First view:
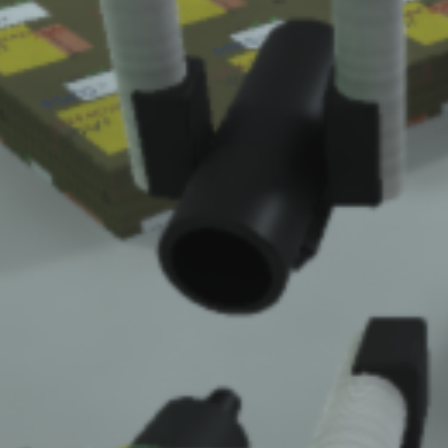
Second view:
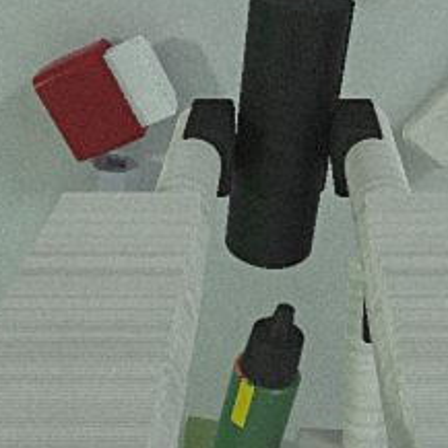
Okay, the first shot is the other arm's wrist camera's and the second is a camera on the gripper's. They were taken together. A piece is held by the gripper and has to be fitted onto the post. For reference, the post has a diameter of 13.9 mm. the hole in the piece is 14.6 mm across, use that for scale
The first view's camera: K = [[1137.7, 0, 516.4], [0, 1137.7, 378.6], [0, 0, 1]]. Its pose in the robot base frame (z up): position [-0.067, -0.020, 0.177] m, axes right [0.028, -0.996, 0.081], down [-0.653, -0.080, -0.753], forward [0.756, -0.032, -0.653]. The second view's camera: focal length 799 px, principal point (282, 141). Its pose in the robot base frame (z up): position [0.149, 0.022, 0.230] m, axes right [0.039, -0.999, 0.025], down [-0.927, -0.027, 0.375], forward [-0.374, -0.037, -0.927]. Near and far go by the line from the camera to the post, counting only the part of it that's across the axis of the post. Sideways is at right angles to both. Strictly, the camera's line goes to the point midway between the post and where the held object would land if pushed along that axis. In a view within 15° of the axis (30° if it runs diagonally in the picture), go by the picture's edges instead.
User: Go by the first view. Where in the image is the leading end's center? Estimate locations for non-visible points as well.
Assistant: (221, 268)
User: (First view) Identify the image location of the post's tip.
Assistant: (227, 399)
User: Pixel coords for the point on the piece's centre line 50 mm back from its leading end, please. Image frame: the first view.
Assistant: (305, 82)
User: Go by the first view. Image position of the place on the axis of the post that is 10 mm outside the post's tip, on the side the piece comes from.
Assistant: (257, 353)
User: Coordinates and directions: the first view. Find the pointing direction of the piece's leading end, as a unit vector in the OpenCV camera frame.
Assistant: [-0.11, 0.71, -0.69]
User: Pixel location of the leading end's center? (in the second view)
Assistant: (268, 243)
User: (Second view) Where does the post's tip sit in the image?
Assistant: (286, 308)
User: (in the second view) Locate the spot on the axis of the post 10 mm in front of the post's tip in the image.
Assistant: (296, 271)
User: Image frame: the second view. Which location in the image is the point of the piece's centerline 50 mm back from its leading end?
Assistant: (297, 22)
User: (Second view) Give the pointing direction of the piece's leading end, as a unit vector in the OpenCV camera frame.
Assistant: [-0.12, 0.88, 0.45]
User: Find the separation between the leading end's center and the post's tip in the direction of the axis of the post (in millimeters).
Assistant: 19 mm
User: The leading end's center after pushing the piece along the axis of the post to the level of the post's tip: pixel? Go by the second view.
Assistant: (248, 316)
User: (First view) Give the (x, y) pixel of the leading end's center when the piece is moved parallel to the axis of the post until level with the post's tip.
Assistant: (159, 349)
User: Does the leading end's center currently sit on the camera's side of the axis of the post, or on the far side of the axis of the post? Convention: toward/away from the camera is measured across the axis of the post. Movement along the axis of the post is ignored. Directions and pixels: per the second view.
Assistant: camera's side
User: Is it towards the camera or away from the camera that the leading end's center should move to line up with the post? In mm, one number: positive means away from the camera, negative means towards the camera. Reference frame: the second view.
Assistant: 8
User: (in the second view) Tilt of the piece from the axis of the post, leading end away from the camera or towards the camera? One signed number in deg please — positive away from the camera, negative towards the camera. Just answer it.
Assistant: 6
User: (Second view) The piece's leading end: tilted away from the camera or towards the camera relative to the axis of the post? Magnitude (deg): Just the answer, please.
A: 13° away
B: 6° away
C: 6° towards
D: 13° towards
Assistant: B
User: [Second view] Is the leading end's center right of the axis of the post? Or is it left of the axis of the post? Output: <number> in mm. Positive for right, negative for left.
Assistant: -8
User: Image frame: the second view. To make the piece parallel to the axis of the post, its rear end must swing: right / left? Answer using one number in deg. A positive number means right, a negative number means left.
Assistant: 6
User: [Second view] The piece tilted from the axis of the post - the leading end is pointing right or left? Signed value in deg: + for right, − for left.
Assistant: 6
